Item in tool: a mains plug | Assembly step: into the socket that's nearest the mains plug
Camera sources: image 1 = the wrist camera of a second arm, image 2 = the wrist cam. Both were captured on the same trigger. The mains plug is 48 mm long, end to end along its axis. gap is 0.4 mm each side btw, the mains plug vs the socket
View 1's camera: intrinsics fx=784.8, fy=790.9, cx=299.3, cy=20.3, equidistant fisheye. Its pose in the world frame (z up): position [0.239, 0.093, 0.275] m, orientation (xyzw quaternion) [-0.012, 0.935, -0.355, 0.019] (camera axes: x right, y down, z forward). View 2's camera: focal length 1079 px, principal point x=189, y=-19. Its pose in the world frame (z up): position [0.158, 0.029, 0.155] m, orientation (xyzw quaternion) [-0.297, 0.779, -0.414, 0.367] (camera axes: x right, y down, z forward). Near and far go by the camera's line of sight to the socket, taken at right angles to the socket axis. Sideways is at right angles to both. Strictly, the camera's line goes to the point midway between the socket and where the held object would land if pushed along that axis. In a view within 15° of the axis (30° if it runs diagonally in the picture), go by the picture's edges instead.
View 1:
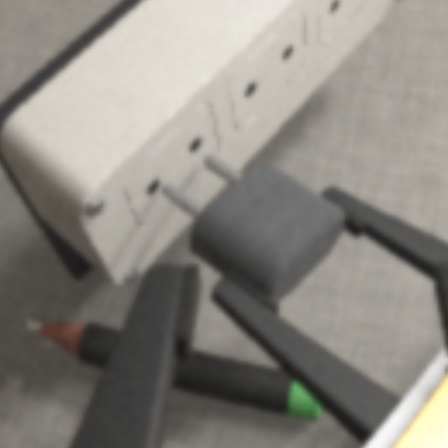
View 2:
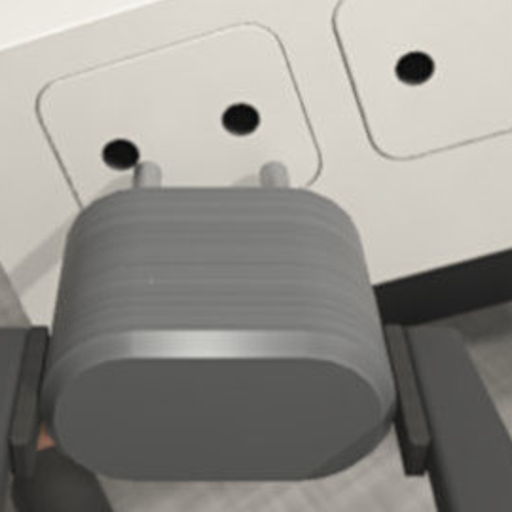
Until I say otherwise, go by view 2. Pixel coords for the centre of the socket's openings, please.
x=180, y=137
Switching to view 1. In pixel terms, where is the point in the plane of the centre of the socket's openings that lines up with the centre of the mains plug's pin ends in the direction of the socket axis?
x=183, y=171
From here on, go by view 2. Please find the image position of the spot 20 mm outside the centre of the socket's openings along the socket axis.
x=179, y=219
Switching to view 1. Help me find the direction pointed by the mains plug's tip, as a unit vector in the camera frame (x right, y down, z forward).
[-0.79, -0.45, 0.43]
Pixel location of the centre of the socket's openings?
x=174, y=166
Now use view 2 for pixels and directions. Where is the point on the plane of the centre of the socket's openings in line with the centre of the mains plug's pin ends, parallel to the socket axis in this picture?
x=210, y=166
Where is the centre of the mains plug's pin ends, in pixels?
x=210, y=171
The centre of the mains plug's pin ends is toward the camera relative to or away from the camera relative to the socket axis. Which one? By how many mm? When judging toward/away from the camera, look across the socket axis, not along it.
5.2 mm away
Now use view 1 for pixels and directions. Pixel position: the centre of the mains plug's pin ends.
x=186, y=173
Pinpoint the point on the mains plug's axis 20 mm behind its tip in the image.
x=234, y=208
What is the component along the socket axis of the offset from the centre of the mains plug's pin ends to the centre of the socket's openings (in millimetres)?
1.3
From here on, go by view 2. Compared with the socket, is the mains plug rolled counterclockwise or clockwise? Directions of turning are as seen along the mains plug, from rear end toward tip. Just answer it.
Clockwise
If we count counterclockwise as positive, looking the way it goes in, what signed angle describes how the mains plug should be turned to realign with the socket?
19°
